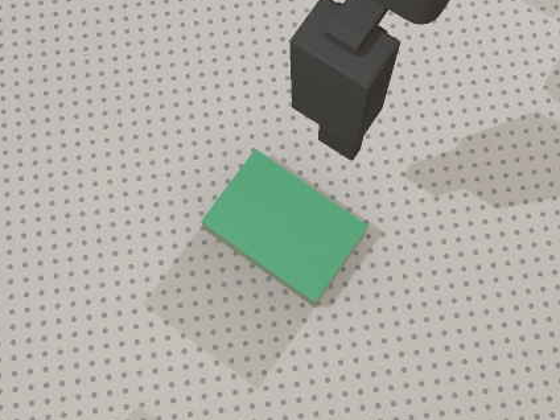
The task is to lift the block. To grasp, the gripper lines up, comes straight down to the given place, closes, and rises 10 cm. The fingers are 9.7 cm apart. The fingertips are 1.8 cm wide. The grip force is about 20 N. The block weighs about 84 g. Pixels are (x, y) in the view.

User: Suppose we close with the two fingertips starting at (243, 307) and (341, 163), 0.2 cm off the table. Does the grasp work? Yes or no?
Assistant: Yes
